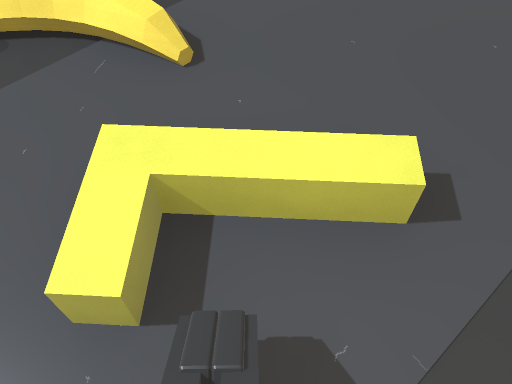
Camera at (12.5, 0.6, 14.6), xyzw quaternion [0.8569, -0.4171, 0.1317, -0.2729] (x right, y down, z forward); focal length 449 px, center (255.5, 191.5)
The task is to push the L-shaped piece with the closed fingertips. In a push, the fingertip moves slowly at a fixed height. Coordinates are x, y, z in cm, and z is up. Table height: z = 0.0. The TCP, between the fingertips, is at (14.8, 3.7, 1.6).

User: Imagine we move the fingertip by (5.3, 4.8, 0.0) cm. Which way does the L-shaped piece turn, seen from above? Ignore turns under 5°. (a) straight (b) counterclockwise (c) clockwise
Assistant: a

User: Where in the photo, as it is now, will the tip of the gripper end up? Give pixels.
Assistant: (216, 155)

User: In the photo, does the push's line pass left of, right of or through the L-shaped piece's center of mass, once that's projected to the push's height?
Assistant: Through it

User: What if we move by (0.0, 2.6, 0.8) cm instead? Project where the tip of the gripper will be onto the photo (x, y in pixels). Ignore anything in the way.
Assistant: (150, 284)

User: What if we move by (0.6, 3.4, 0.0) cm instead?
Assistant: (150, 266)
